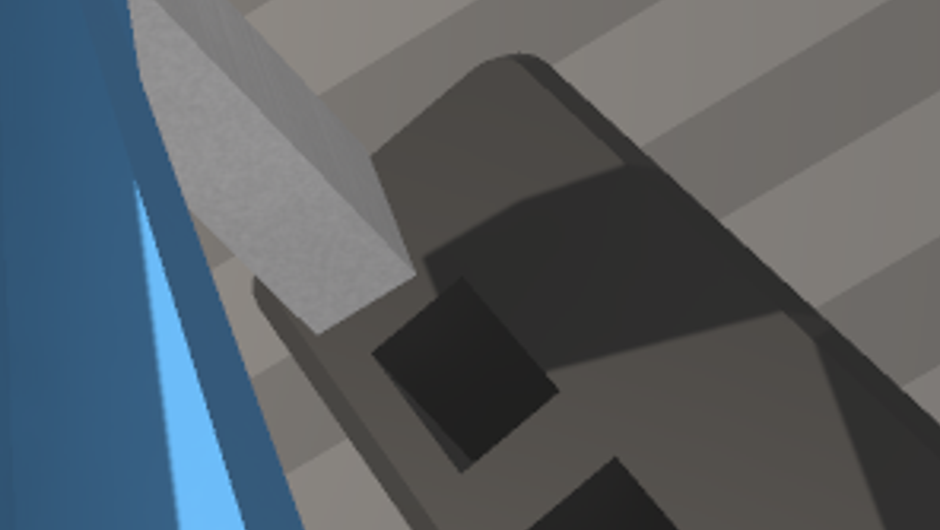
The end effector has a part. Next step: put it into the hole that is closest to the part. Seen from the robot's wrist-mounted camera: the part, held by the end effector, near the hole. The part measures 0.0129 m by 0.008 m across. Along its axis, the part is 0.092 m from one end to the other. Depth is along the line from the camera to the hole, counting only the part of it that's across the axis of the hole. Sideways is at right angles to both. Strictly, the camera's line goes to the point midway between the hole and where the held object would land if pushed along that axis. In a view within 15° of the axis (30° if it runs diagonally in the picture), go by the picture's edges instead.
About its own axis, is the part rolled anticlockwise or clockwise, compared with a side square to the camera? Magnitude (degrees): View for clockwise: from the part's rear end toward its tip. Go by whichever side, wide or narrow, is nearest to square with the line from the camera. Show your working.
Across its tip, its midline runs from [308, 269] to [387, 220]
Square to the camera, that would run from [313, 278] to [381, 211]
So it's rolled about 17° clockwise
Answer: 17 degrees clockwise
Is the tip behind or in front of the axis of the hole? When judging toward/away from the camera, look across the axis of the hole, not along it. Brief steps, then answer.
Tip at [347, 244], hole at [461, 371]
Gap along the axis ≈ 9.4 mm
Pushed straight in, it lands at [415, 318]
Its miss has a component of 70.2 px away from the viewer
Scale that way ≈ 10.79 px/mm
Offset = 70.2 / 10.79 = 6.5 mm
Answer: Behind
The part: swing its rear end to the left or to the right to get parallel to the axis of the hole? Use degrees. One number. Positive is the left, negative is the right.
-1
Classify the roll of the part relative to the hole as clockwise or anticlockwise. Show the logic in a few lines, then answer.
Across its tip, its midline runs from [308, 269] to [387, 220]
Matched to the hole, that would run from [311, 276] to [383, 213]
So it's rolled about 13° clockwise
Answer: Clockwise
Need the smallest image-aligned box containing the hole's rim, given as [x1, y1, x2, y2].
[370, 276, 560, 474]
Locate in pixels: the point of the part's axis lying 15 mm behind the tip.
[227, 120]
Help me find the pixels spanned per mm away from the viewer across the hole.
11.2
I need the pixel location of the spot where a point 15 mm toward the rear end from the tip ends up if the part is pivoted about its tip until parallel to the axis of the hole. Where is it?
[231, 117]
